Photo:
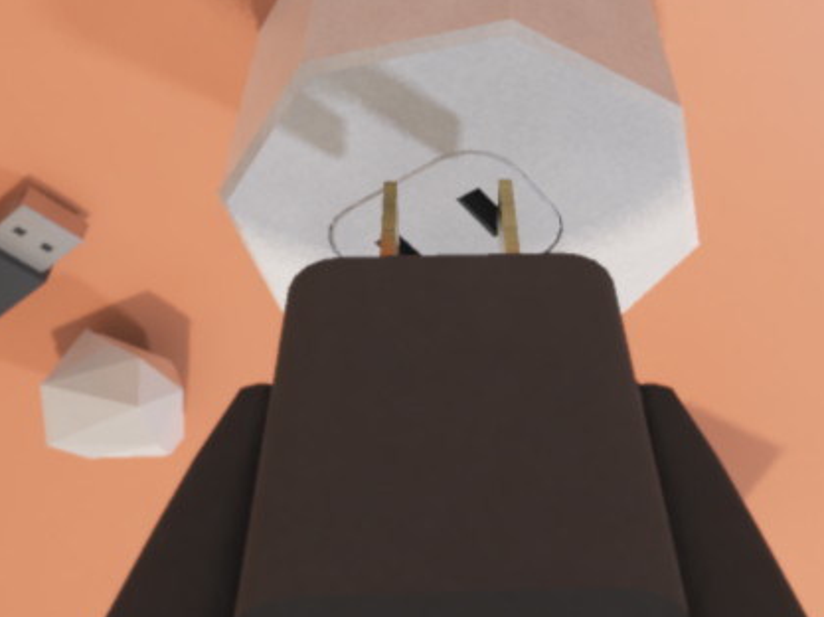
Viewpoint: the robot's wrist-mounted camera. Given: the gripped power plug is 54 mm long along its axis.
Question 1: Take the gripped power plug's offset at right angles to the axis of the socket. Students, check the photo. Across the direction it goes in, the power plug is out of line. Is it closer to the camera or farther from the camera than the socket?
Closer

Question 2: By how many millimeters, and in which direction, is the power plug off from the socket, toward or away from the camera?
11 mm toward the camera

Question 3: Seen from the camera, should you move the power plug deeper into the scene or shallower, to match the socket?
Deeper

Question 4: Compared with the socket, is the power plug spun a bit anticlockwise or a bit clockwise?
clockwise

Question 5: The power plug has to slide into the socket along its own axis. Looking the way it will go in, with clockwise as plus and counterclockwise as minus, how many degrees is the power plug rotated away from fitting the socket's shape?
+36°

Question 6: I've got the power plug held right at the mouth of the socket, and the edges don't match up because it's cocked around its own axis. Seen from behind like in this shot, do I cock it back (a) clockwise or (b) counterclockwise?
b

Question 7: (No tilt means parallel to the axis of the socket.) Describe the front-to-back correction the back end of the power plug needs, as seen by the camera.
Leaning away from the camera
